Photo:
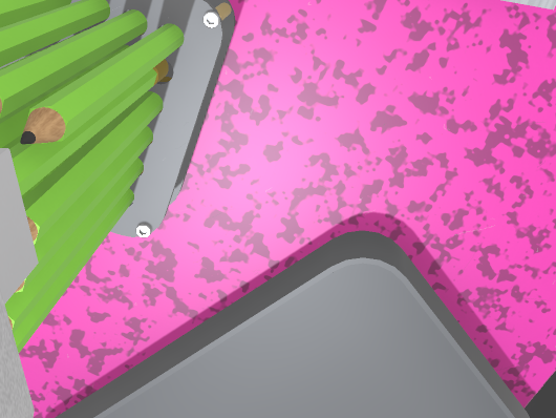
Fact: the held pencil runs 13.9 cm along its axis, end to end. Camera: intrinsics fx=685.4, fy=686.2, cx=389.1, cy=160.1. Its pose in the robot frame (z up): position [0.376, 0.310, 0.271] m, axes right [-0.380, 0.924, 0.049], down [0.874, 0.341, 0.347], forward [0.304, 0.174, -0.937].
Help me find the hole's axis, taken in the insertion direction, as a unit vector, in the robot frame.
[0.00, 0.00, -1.00]
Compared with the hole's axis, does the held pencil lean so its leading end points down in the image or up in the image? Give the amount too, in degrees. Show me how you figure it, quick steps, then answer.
Leading end at (156, 66)
50 mm back along its center line: (103, 105)
If it were straight, that would be at (107, 105)
The difference has a component of 0.4 px down in the image
At about 3.52 px/mm, that's 0.4 / 3.52 = 0.1 mm
Its rear end leans asin(0.1 / 50) = 0° that way
Final answer: 0°
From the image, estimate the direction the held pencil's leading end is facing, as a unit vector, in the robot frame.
[-0.01, 0.02, -1.00]
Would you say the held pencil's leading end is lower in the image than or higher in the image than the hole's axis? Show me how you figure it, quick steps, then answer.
Leading end at (156, 66), hole at (159, 71)
Gap along the axis ≈ 5.4 mm
Pushed straight in, it lands at (160, 62)
Its miss has a component of 8.4 px up in the image
Scale that way ≈ 2.8 px/mm
Offset = 8.4 / 2.8 = 3.0 mm
Final answer: Higher
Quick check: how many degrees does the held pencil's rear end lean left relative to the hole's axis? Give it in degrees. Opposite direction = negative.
1
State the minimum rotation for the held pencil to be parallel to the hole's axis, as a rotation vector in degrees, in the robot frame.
[-1, -1, 0]
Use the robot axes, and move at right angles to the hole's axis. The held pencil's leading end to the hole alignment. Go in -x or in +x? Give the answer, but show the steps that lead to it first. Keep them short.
Move right ≈ -0.6 mm, along [-0.38, 0.92, 0.00]
Move down in the image ≈ 3.0 mm, along [0.92, 0.38, 0.00]
x: -0.6 × -0.38 + 3.0 × 0.92 = 3.0 mm
Final answer: +x
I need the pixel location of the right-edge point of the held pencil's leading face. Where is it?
(166, 66)
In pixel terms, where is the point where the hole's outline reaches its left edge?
(146, 71)
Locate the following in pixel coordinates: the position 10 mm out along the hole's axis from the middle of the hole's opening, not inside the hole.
(151, 77)
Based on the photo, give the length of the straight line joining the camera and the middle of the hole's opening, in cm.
25.9 cm
